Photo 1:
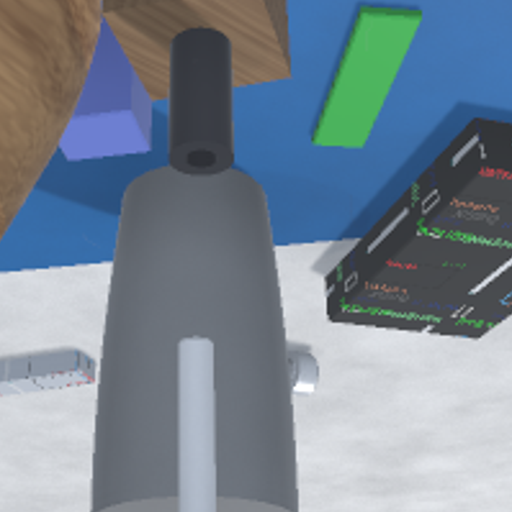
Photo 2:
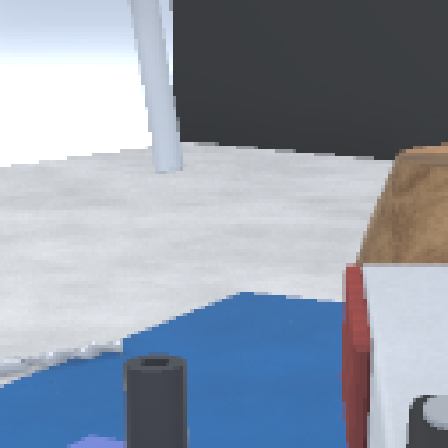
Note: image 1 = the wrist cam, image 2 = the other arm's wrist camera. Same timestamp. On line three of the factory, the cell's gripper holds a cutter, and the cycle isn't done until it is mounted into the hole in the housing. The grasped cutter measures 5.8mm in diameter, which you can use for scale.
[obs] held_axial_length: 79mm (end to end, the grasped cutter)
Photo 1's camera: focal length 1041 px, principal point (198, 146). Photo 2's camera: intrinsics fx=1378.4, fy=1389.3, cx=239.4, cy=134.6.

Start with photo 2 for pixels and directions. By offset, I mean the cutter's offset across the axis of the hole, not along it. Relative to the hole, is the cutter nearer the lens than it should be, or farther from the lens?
Nearer

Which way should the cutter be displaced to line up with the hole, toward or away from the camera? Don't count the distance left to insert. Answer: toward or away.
away

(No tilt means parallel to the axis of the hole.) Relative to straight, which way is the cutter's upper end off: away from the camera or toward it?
Its upper end is off away from the camera.

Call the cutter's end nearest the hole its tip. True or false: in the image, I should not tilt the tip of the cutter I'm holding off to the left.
False

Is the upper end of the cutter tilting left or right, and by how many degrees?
Left, 8 degrees

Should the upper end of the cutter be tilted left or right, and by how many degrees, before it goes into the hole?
Right, 8 degrees

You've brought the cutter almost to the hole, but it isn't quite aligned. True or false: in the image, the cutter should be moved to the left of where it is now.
True

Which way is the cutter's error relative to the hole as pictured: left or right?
Right

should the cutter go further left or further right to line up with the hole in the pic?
further left
